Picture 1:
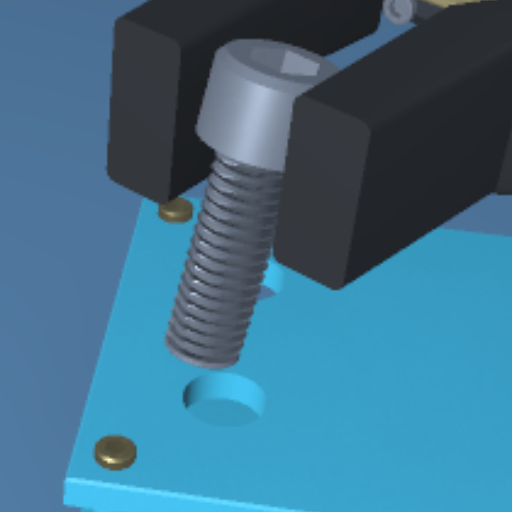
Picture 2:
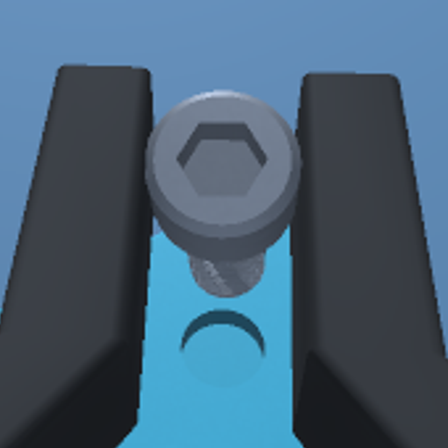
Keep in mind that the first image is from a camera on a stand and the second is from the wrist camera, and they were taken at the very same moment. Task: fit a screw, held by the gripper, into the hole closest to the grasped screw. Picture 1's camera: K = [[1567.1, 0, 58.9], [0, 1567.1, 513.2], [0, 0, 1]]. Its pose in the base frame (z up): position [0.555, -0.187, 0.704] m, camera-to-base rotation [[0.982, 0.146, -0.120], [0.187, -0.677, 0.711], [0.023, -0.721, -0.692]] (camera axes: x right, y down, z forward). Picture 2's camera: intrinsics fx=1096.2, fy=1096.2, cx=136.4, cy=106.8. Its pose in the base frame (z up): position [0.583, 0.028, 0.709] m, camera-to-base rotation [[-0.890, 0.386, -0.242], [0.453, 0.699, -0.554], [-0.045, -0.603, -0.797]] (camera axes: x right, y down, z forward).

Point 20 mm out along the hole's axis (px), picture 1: (240, 274)
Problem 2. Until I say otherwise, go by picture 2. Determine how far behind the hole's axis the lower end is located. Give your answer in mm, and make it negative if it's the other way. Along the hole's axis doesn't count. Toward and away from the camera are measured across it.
6.5
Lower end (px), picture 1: (201, 350)
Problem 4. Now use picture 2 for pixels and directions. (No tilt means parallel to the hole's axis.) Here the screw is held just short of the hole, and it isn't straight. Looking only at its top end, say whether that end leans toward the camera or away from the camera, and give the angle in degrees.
Toward the camera, 14°
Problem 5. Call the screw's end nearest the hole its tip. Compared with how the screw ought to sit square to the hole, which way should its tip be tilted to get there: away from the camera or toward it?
Toward it
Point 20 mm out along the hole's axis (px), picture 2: (225, 275)
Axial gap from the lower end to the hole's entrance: 11.8 mm
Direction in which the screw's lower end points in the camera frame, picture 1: [-0.20, 0.81, 0.56]
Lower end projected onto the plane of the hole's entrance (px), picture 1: (193, 421)
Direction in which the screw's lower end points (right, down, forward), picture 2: [0.09, 0.40, 0.91]
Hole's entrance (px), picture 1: (224, 399)
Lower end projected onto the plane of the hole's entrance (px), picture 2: (225, 303)
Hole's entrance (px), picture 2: (222, 347)
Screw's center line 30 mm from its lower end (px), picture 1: (266, 123)
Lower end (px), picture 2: (227, 261)
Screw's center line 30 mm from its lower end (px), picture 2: (223, 184)
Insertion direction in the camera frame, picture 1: [-0.02, 0.72, 0.69]
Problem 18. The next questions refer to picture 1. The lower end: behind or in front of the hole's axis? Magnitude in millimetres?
In front, 5.3 mm
